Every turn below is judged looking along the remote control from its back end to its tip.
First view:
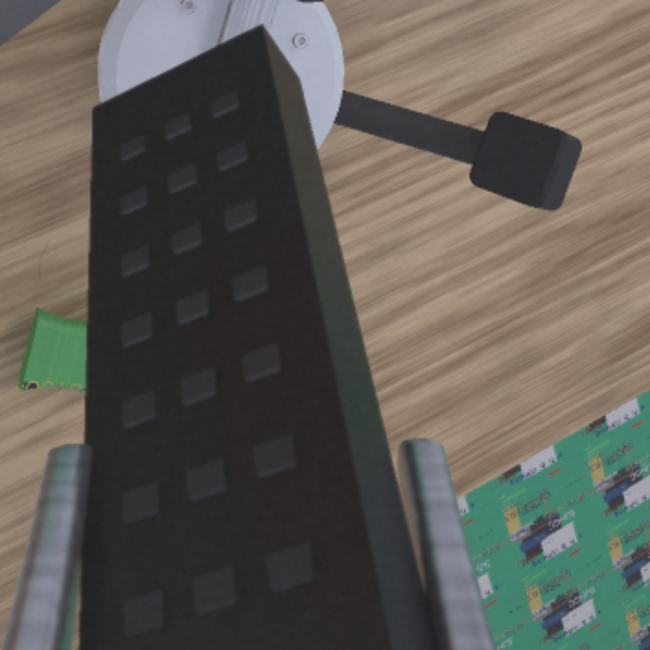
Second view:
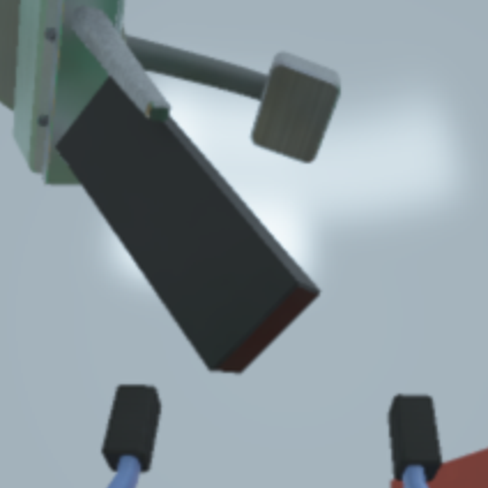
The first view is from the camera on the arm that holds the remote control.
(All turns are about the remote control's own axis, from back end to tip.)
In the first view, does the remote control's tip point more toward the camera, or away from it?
away
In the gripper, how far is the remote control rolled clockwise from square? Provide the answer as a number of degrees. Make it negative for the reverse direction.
-28
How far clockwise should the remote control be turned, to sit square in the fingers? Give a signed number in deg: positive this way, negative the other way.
28
